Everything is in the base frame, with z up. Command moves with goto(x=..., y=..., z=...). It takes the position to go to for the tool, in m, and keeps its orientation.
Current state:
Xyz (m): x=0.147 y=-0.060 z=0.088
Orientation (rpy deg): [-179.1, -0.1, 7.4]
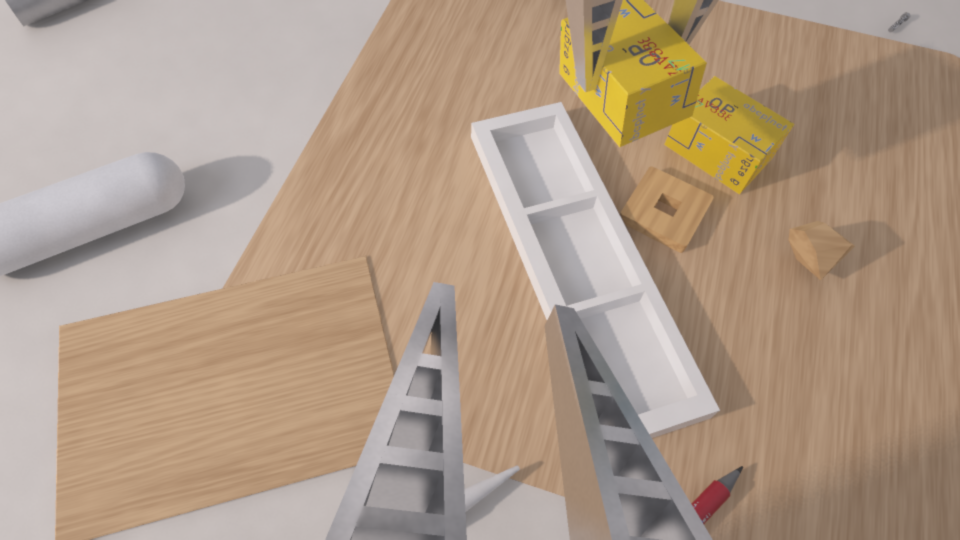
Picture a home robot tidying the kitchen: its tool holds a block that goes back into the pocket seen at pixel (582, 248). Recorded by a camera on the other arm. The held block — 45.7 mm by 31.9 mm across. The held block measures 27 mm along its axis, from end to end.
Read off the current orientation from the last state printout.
[-179.1, -0.1, 7.4]
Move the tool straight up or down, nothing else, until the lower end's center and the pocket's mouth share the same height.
goto(x=0.147, y=-0.060, z=0.025)
